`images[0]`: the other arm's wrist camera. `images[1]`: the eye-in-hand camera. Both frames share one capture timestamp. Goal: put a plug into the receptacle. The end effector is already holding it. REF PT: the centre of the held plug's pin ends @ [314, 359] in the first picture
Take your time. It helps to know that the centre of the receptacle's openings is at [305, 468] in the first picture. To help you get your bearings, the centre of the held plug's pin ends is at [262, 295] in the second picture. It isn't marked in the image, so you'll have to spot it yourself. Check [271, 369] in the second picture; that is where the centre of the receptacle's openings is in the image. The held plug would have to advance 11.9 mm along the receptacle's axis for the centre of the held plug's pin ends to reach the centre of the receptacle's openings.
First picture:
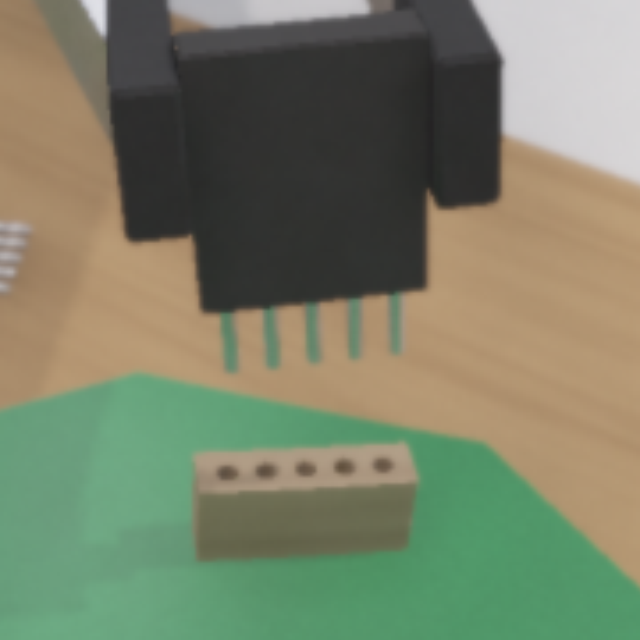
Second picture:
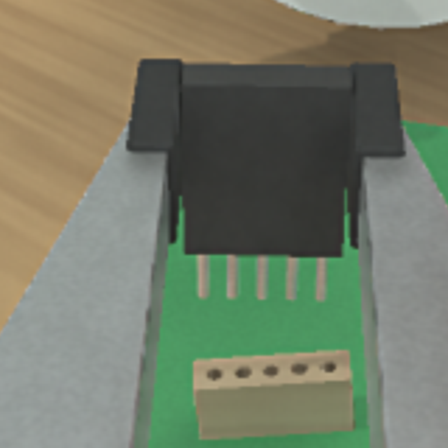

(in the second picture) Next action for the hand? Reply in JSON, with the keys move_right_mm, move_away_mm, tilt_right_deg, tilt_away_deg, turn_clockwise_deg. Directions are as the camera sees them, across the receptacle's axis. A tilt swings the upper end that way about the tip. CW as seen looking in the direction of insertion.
{"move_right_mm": 0.0, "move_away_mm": 0.2, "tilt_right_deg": -6, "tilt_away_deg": 0, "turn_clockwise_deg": -1}
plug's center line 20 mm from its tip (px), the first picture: [305, 157]
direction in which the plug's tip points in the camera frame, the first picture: [0.05, 0.89, 0.45]
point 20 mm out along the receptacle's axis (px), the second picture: [255, 241]
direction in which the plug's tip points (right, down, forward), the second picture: [0.01, 0.86, 0.52]
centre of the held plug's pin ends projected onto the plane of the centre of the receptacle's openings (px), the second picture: [271, 371]
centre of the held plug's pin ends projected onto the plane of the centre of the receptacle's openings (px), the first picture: [305, 466]
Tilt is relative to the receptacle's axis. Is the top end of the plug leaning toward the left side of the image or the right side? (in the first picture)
Left side
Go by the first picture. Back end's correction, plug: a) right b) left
a
